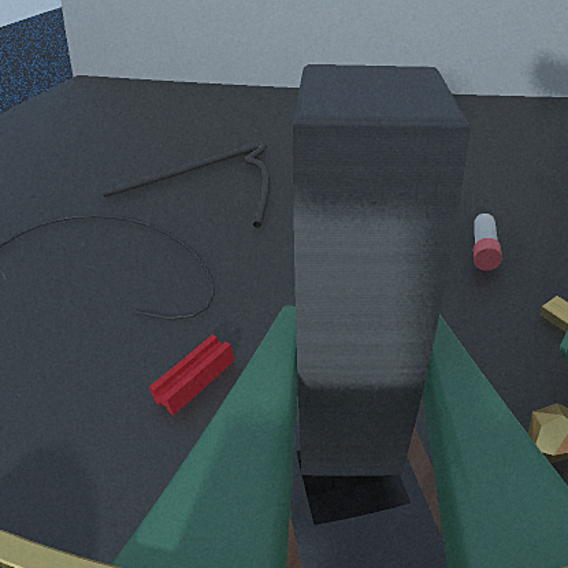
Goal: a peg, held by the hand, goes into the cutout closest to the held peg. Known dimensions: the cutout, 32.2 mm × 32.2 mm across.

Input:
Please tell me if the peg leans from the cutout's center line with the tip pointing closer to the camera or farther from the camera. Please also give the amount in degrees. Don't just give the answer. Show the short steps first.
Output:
If it were straight, the peg would be seen about 32° from end-on
It's seen about 31° from end-on
Its top leans 32 - 31 = 1° closer to the camera, so its tip points farther from the camera
Final answer: 1 degree farther

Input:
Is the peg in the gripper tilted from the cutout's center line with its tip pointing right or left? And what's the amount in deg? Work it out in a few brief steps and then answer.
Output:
Tip at (350, 439)
50 mm back along its center line: (360, 335)
If it were straight, that would be at (345, 333)
The difference has a component of 14.3 px right
At about 4.18 px/mm, that's 14.3 / 4.18 = 3.4 mm
Its top leans asin(3.4 / 50) = 4° that way, so its tip points left
Final answer: 4 degrees left

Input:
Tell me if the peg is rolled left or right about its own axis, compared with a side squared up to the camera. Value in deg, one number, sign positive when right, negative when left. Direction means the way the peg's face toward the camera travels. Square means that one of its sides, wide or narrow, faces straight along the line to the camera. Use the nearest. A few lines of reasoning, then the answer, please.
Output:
Across its tip, its midline runs from (307, 438) to (393, 438)
Square to the camera, that would run from (307, 435) to (393, 441)
So it's rolled about 5° right
Final answer: 5

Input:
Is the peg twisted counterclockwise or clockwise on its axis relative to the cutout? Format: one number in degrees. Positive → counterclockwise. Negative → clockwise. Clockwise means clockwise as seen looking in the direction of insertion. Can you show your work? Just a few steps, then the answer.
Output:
Across its tip, its midline runs from (307, 438) to (393, 438)
Matched to the cutout, that would run from (308, 446) to (392, 430)
So it's rolled about 13° clockwise
Final answer: -13

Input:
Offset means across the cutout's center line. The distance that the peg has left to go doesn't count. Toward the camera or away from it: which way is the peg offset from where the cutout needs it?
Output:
Toward

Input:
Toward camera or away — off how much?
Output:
1.4 mm toward the camera.

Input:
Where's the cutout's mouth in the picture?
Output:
(351, 477)

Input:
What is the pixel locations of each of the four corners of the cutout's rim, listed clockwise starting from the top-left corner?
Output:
(296, 450), (383, 432), (411, 503), (314, 525)

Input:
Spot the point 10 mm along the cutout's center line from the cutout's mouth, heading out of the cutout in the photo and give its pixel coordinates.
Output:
(350, 464)

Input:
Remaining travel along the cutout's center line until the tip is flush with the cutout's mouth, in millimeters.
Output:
29.8 mm

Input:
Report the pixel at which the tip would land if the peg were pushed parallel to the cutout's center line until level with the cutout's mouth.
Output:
(353, 480)

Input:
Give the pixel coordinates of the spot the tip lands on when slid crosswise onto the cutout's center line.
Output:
(348, 435)
